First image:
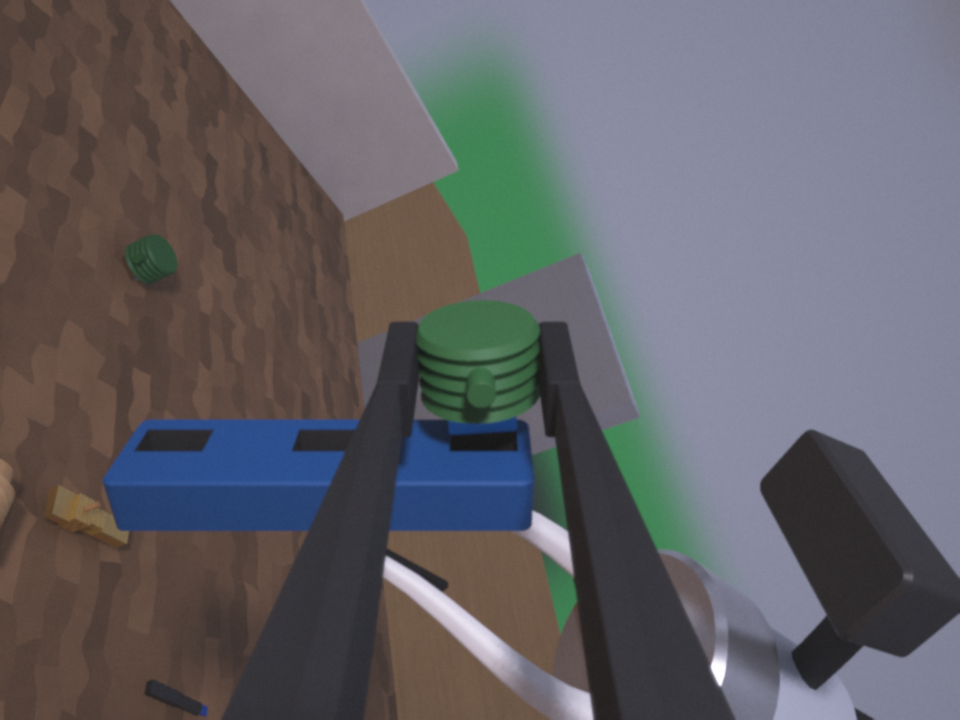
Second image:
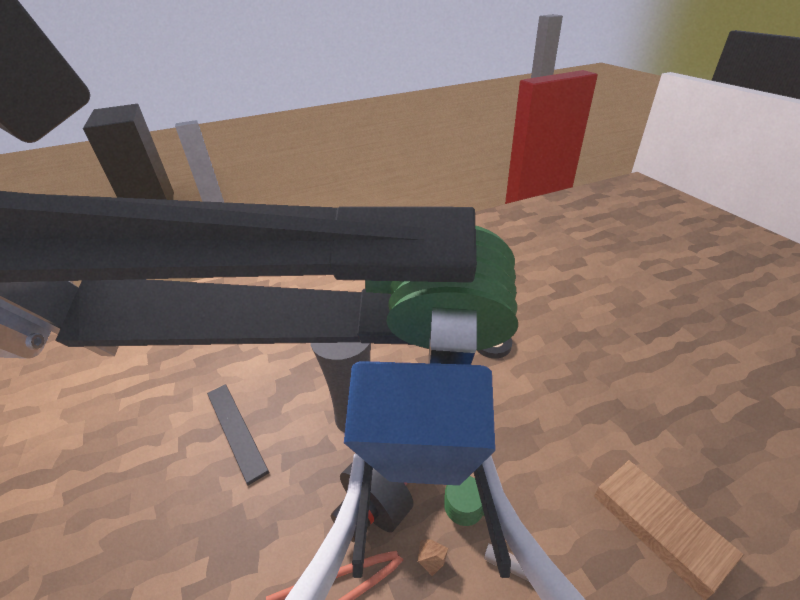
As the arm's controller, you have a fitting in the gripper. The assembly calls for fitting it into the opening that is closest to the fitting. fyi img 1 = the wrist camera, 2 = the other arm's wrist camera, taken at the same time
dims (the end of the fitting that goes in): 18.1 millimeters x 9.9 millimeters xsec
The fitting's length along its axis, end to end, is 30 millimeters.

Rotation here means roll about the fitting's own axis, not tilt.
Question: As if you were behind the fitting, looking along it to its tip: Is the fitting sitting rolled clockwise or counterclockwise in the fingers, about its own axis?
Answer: counterclockwise
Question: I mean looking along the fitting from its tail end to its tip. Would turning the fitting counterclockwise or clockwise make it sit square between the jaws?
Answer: clockwise
